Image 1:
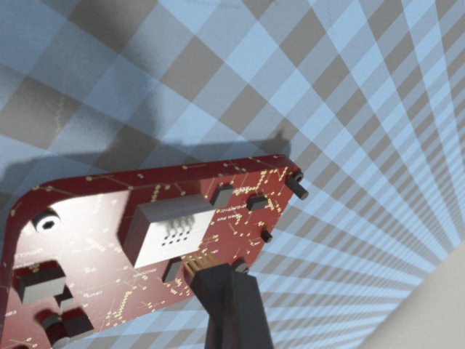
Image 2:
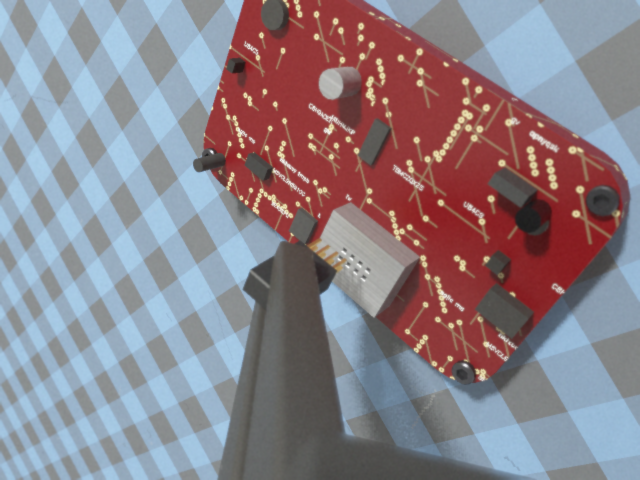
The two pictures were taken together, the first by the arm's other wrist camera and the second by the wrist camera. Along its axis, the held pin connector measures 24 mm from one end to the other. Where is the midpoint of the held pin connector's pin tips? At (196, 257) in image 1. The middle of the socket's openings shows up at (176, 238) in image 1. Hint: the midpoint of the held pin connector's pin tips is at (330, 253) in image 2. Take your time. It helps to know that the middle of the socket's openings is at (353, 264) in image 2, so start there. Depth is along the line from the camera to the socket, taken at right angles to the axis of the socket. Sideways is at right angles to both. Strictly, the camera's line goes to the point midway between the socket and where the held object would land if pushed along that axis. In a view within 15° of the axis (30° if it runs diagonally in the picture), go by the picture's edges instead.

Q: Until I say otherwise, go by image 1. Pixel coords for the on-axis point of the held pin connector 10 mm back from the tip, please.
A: (215, 283)
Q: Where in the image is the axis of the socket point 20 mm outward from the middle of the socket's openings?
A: (216, 291)
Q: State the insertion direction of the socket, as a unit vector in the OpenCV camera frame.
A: [-0.59, -0.61, 0.53]
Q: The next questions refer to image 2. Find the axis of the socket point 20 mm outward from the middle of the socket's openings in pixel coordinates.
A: (303, 293)
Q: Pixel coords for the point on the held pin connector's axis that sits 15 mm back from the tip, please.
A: (291, 279)
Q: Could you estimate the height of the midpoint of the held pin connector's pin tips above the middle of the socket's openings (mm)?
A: 6.3
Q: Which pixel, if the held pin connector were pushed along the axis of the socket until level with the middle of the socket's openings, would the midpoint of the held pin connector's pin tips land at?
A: (345, 245)
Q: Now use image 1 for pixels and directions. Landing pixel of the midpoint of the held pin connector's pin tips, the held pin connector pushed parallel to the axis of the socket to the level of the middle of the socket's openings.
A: (184, 242)
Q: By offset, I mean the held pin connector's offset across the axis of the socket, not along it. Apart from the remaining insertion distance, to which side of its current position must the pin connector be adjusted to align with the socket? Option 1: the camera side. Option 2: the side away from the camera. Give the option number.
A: 1
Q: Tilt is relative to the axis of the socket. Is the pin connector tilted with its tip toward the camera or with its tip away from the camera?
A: It's tilted 4° with its tip away from the camera.
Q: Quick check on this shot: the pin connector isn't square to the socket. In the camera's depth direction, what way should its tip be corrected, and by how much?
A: Toward the camera, 4°
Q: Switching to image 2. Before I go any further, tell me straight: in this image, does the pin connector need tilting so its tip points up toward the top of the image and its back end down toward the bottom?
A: No
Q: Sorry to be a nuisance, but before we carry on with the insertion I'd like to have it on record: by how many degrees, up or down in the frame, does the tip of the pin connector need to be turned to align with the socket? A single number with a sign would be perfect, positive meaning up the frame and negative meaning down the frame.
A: -4°
